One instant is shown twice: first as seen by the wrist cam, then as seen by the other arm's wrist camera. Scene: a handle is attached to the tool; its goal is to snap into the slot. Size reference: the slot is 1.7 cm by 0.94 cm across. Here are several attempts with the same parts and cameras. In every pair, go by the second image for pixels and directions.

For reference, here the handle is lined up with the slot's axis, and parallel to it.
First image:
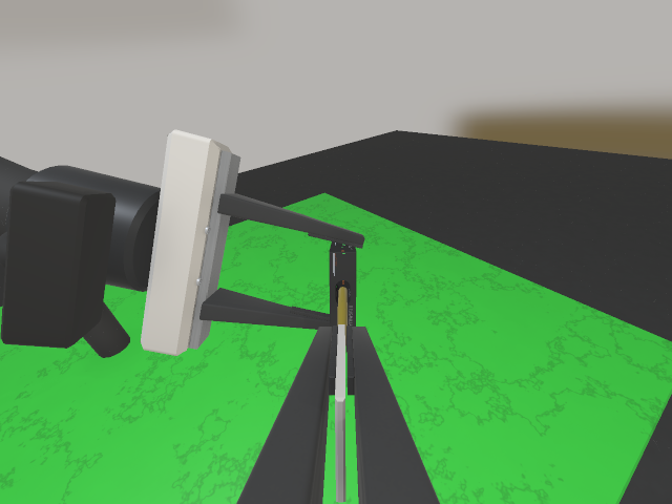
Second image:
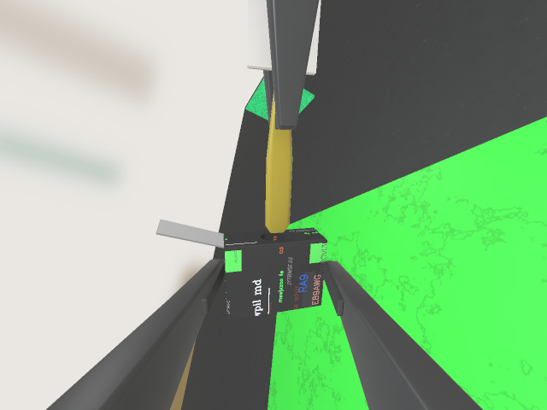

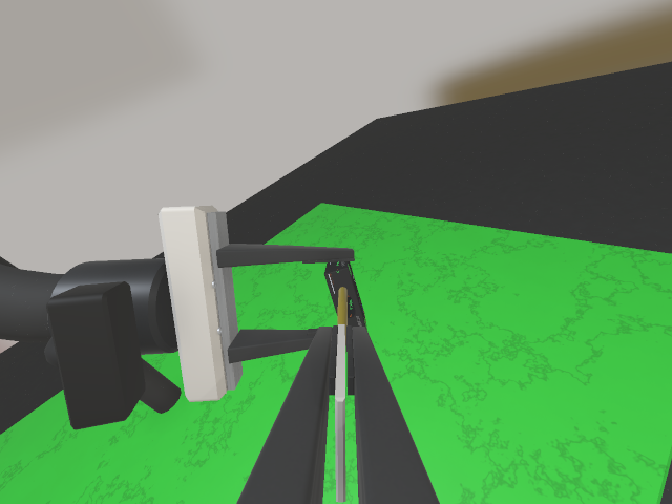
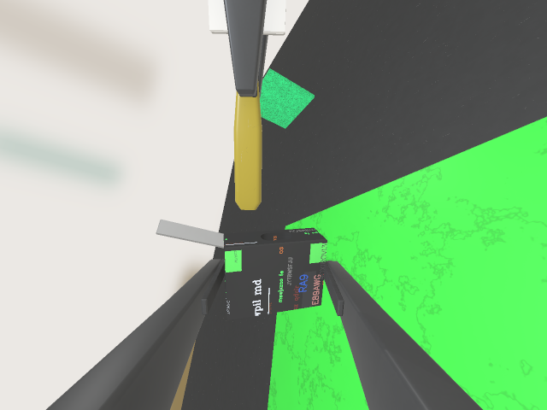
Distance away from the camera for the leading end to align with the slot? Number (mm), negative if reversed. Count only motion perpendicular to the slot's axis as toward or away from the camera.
+1.6
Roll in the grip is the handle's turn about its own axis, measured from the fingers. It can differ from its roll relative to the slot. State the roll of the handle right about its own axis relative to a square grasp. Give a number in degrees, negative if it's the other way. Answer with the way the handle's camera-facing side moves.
0
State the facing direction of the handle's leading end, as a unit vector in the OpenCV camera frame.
[-0.03, 0.96, 0.28]

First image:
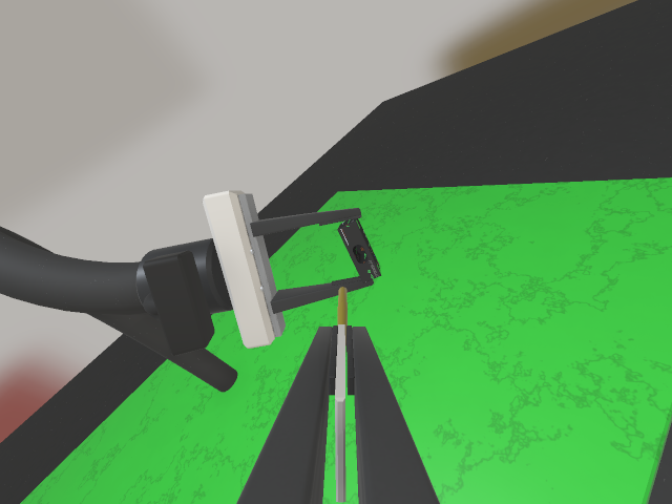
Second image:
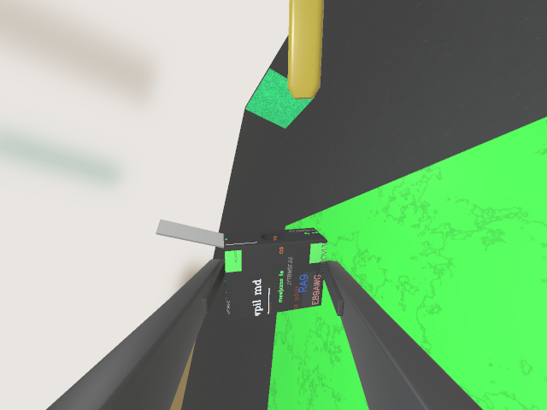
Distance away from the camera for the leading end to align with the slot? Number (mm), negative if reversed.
+11.8
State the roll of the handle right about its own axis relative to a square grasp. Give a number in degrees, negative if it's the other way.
0
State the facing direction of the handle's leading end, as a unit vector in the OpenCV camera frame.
[-0.01, 0.98, 0.21]

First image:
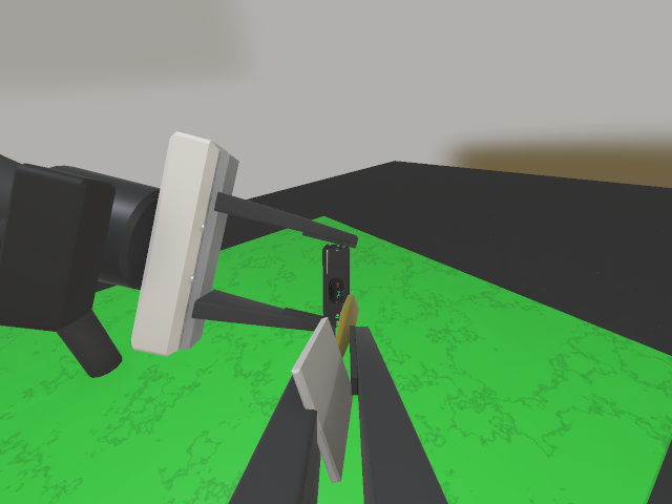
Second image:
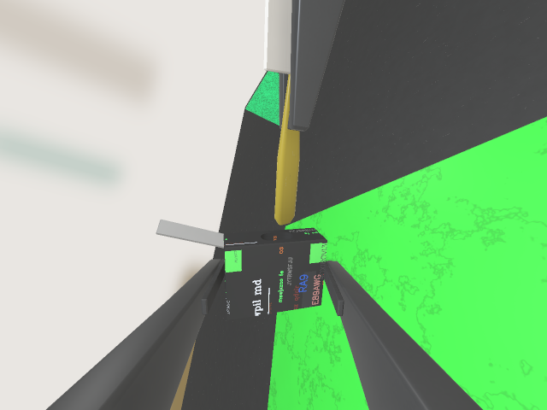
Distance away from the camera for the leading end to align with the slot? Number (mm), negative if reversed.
-12.3
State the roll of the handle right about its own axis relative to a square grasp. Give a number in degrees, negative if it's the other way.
+19
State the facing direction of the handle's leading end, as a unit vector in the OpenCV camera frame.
[-0.05, 0.92, 0.38]
